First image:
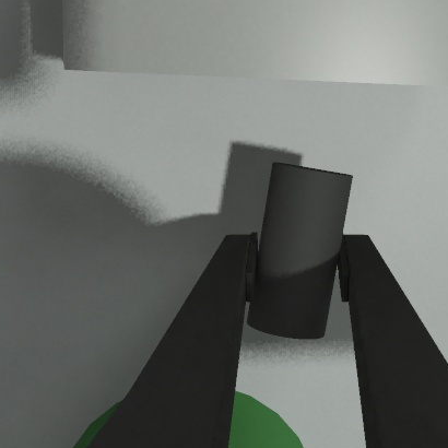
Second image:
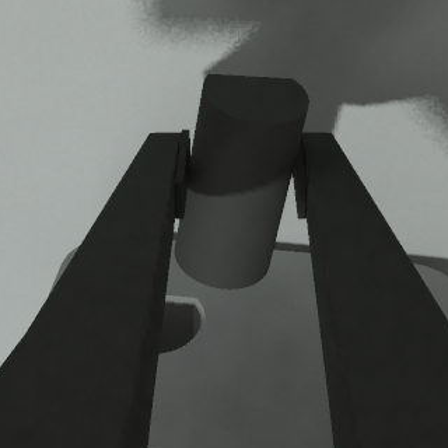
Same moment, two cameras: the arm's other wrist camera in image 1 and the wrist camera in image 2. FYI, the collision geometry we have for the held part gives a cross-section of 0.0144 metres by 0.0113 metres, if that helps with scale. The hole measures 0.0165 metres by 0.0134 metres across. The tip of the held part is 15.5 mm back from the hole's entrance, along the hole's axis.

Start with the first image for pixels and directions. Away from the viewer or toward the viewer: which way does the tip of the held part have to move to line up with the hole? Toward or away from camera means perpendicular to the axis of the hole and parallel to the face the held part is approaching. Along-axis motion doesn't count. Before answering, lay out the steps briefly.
The first image: tip at (312, 168), hole at (379, 82)
The second image: tip at (222, 255), hole at (149, 316)
Let g be the gap along the axis, d the offset away from the first image's camera, and s the offset to the right in the first image
s ≈ -10.9 mm
In the first image it looks 15.5 mm out along the axis: 1.0 g - 0.01 d = 15.5
In the second image it looks 8.8 mm out along the axis: 0.77 g + 0.64 d + 0.01 s = 8.8
Solving: g = 15.5 mm, d = -4.7 mm
Final answer: away
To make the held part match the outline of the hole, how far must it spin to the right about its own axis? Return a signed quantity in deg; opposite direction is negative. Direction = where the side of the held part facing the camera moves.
15
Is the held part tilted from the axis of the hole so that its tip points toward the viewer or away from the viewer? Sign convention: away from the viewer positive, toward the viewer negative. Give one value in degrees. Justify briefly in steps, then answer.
Tip at (312, 168)
20 mm back along its center line: (294, 278)
If it were straight, that would be at (307, 278)
The difference has a component of 2.2 px toward the viewer
At about 1.36 px/mm, that's 2.2 / 1.36 = 1.6 mm
Its back end leans asin(1.6 / 20) = 5° that way, so its tip points away from the viewer
Final answer: 5
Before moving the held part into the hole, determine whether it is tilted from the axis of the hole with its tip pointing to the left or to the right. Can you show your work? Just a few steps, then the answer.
Tip at (312, 168)
20 mm back along its center line: (294, 278)
If it were straight, that would be at (307, 278)
The difference has a component of 13.1 px to the left
At about 5.51 px/mm, that's 13.1 / 5.51 = 2.4 mm
Its back end leans asin(2.4 / 20) = 7° that way, so its tip points to the right
Final answer: right
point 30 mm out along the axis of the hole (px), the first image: (368, 247)
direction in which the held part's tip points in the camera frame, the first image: [0.17, -0.98, -0.15]
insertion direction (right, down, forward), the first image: [0.04, -0.97, -0.22]
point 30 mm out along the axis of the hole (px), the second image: (149, 156)
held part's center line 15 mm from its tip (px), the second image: (238, 176)
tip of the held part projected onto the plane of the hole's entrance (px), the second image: (218, 335)
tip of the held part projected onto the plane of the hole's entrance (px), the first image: (317, 79)
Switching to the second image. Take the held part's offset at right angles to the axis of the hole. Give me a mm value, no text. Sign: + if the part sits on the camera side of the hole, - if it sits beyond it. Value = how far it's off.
4.2
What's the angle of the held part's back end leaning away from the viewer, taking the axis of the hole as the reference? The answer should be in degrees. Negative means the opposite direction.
-4
